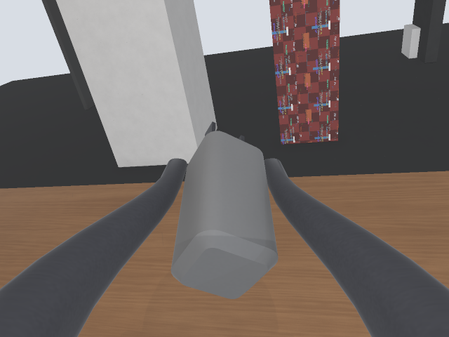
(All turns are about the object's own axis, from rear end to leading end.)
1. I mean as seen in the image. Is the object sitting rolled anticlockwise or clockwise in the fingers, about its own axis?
clockwise
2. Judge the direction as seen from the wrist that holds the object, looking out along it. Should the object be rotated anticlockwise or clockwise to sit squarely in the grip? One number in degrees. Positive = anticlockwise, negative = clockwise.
28
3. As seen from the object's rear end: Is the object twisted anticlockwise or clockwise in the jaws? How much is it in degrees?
28° clockwise
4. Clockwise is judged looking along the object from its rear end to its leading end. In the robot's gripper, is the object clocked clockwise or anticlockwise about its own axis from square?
clockwise
